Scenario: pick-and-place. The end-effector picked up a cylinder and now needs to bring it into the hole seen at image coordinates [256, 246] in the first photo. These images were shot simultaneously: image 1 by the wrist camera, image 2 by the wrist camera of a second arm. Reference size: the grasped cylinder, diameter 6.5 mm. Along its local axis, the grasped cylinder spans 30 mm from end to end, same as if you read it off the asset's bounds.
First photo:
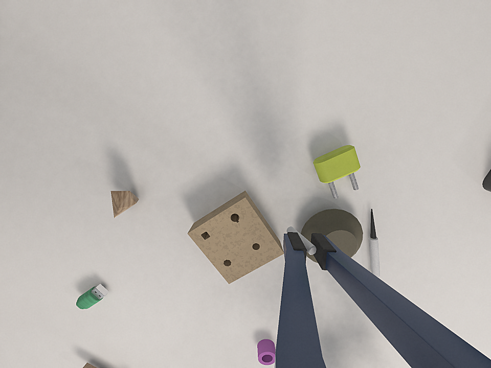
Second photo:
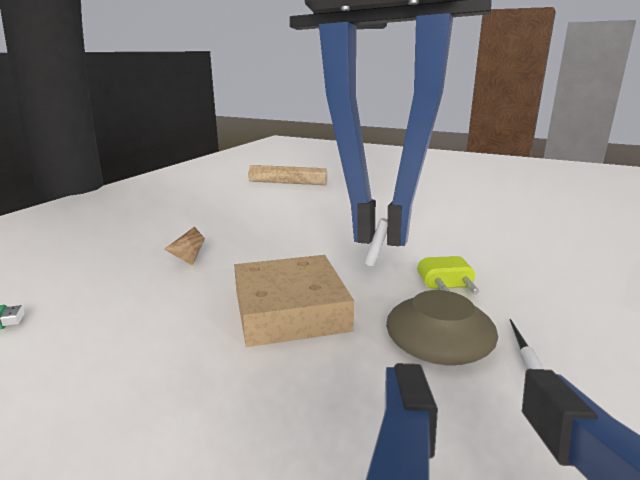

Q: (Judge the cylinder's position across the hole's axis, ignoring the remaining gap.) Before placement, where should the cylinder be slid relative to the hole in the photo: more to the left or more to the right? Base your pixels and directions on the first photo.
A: It should be slid more to the left.
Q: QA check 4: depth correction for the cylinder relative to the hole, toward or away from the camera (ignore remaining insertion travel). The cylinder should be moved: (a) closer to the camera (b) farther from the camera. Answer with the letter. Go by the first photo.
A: b
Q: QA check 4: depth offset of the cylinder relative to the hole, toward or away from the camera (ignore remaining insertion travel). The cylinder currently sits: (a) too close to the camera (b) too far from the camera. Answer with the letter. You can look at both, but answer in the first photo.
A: a
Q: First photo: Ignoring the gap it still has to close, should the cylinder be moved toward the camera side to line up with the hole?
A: No
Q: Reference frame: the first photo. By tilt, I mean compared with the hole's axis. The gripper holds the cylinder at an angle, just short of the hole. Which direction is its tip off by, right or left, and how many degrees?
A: Left, 16 degrees
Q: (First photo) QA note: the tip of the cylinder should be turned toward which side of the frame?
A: Right
